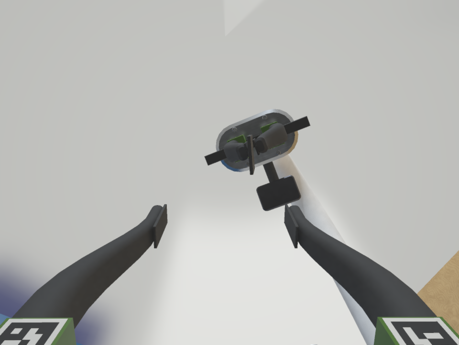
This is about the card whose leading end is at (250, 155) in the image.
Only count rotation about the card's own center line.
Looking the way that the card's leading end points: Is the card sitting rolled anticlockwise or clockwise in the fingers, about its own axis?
Anticlockwise

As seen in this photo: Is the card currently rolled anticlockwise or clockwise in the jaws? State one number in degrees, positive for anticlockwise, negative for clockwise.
-17

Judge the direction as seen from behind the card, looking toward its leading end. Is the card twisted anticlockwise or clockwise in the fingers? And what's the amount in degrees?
17° anticlockwise
